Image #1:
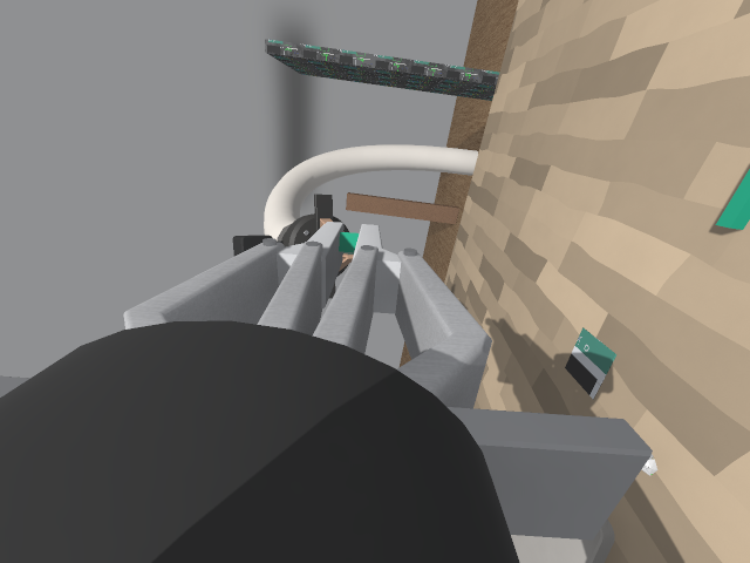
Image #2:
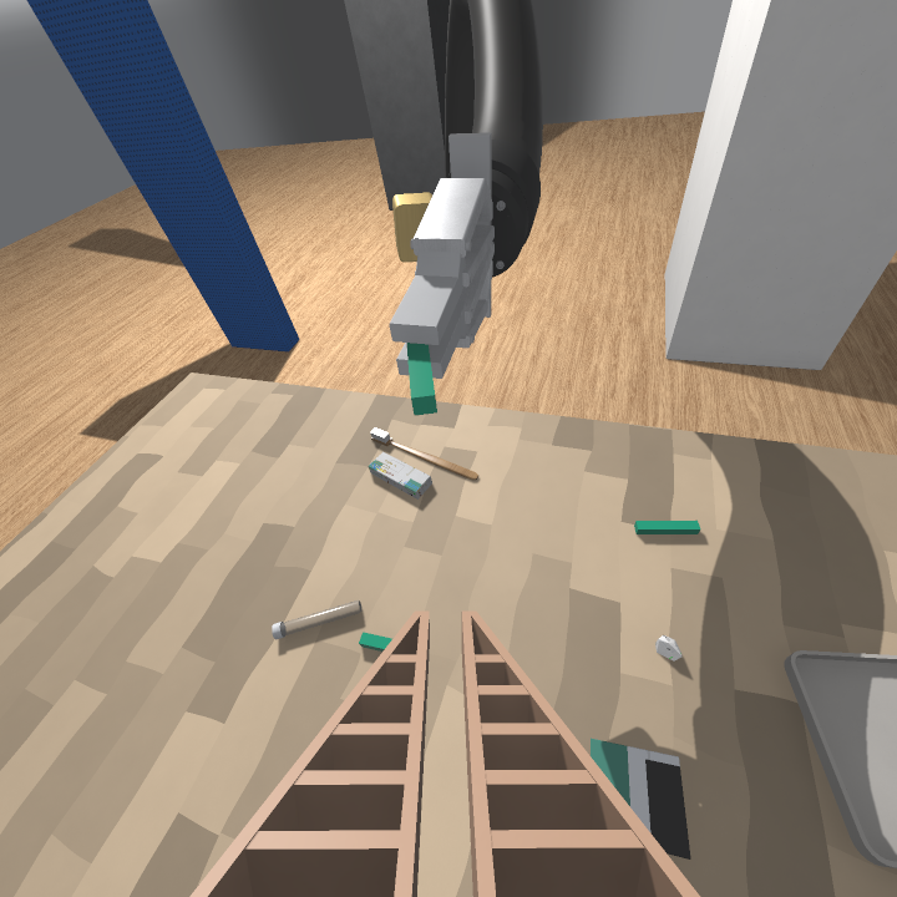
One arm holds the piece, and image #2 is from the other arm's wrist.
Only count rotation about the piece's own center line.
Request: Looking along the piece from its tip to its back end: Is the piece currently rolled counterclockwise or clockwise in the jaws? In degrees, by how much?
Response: 0 degrees
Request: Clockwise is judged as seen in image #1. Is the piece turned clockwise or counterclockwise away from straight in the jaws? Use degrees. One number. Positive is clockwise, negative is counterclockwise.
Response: 0
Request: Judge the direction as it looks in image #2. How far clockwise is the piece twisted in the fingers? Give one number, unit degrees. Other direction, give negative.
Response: 0
